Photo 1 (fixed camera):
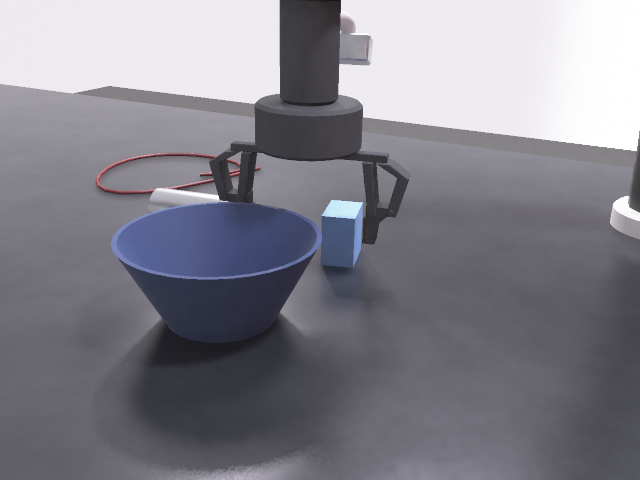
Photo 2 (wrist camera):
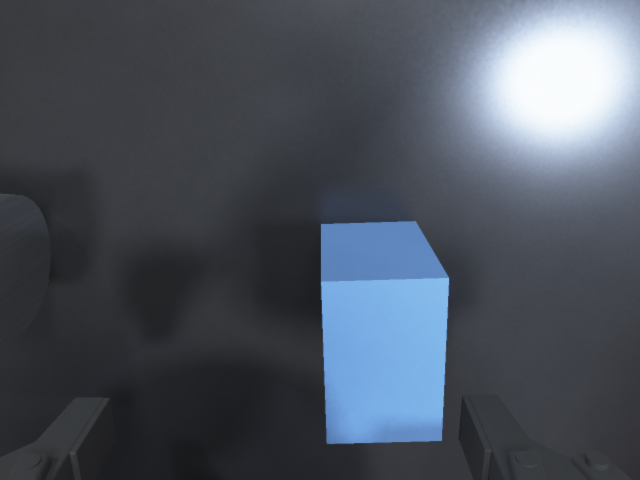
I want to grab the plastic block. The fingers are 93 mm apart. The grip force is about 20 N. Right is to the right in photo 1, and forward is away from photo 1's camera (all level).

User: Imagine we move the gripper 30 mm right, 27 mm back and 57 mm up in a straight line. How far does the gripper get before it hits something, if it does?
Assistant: All the way
